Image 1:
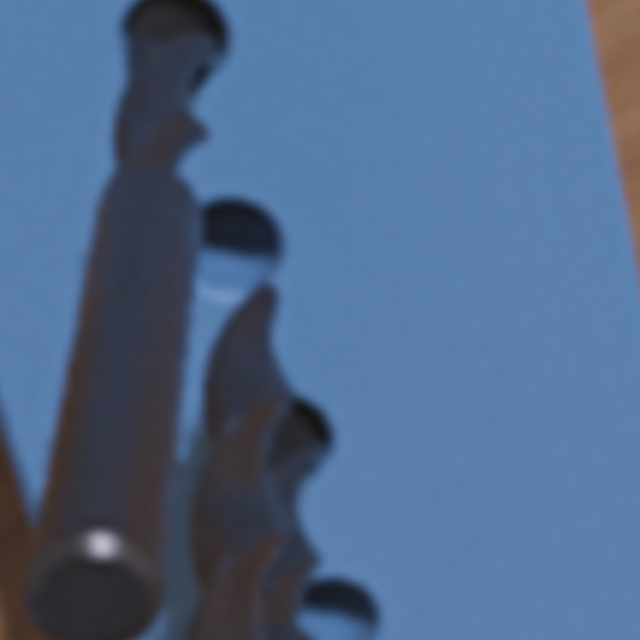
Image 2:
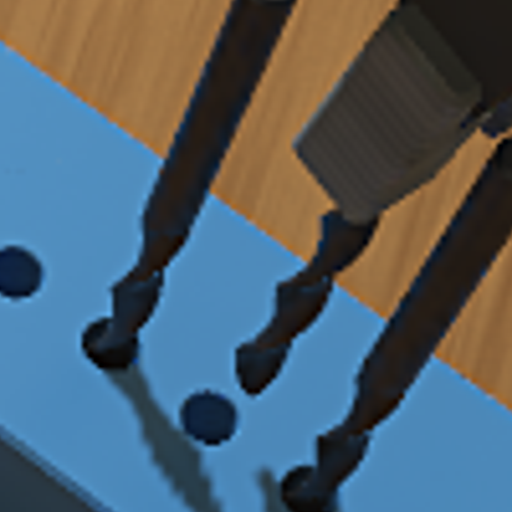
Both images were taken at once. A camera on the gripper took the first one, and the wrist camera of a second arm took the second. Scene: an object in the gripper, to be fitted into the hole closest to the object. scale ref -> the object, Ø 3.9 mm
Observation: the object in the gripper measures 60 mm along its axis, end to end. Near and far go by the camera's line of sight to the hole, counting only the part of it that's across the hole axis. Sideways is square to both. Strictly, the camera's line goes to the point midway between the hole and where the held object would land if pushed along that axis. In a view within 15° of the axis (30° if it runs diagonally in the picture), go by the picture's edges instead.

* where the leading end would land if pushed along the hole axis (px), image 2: (225,415)
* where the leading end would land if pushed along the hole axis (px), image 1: (257,258)
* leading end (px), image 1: (253,319)
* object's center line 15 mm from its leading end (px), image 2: (312,278)
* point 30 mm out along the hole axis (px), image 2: (325,202)
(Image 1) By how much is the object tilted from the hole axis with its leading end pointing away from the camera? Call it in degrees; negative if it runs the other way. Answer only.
-3
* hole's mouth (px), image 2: (210,418)
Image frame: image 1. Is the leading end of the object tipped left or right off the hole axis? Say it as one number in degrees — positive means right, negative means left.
0
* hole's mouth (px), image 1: (230,248)
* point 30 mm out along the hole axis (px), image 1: (202,609)
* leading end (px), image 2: (247,375)
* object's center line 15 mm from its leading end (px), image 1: (241,515)
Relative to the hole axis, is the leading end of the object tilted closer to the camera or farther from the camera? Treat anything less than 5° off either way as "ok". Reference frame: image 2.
ok
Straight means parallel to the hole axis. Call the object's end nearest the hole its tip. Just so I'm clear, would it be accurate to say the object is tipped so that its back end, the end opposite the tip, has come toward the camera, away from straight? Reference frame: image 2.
Yes
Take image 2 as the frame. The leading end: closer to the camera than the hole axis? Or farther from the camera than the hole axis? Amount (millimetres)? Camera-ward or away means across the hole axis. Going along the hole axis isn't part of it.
0.9 mm farther
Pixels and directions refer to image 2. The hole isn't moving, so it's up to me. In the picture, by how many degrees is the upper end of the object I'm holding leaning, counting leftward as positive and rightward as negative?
-3°
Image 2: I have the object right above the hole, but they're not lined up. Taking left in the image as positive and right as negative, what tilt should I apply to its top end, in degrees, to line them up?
3°
